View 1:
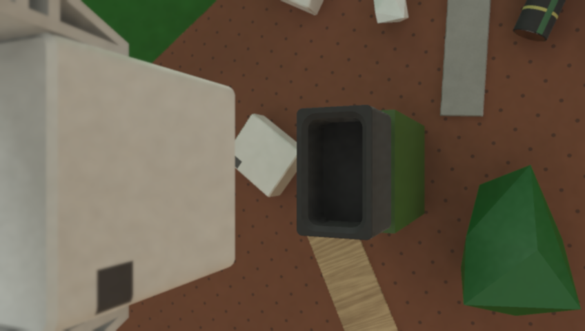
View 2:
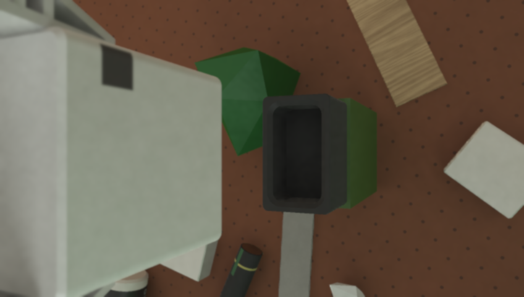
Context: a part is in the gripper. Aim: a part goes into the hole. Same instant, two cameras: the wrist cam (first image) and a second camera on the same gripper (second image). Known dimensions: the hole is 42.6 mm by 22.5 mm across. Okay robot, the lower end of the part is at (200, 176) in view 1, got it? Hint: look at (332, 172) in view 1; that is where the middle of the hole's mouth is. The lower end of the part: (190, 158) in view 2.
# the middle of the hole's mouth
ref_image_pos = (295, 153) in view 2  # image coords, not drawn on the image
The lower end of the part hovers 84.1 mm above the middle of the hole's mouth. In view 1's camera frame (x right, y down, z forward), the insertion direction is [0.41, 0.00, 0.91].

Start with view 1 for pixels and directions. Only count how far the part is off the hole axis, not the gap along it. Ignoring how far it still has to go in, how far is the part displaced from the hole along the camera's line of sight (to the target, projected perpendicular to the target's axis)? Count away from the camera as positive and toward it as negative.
+1.9 mm
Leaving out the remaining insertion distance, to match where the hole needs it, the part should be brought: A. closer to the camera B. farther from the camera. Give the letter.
A
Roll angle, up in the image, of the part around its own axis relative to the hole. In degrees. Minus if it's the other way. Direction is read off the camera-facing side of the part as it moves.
0.0
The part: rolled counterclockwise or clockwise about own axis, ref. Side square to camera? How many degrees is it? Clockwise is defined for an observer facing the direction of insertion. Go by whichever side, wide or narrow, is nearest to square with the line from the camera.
Clockwise, 2.3°
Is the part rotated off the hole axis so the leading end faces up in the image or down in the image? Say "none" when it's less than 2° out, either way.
none
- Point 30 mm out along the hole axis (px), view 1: (302, 173)
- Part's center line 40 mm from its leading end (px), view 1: (35, 182)
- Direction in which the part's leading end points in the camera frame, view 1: [0.41, 0.00, 0.91]
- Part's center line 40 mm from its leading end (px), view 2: (44, 164)
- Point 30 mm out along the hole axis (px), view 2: (268, 154)
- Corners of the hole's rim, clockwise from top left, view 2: (271, 105), (320, 103), (320, 204), (271, 201)
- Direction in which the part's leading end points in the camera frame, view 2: [0.41, 0.00, 0.91]
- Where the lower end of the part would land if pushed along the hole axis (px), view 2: (299, 154)
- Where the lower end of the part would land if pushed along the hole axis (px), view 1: (328, 171)
